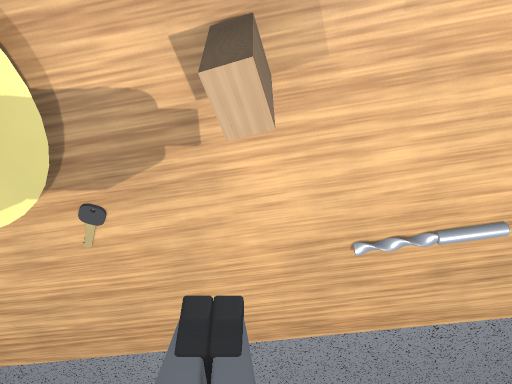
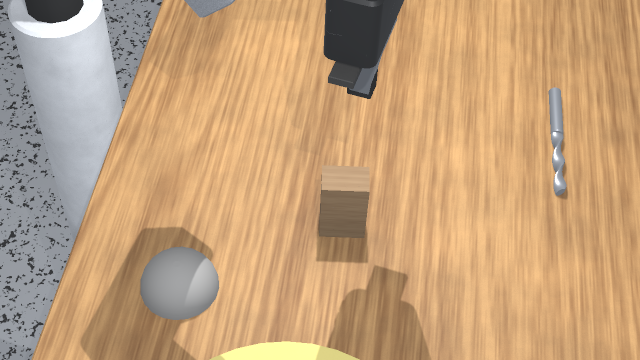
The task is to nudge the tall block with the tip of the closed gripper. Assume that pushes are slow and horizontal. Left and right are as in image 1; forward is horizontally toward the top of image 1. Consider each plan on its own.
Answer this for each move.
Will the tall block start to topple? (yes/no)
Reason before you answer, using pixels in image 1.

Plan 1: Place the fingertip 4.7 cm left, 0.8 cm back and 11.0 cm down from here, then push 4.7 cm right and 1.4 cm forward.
Center of mass: (240, 74)
Path: (138, 124) to (233, 98)
The push is 5.6 cm up, and the edge of the base is 1.3 cm past the center of mass.
Tipping takes table friction over about 0.2, and most tables have more.
Answer: yes

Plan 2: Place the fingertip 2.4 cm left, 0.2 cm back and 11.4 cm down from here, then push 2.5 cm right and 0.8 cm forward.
Center of mass: (240, 74)
Path: (183, 109) to (235, 94)
The push is 5.2 cm up, and the edge of the base is 1.3 cm past the center of mass.
Tipping takes table friction over about 0.2, and most tables have more.
Answer: yes
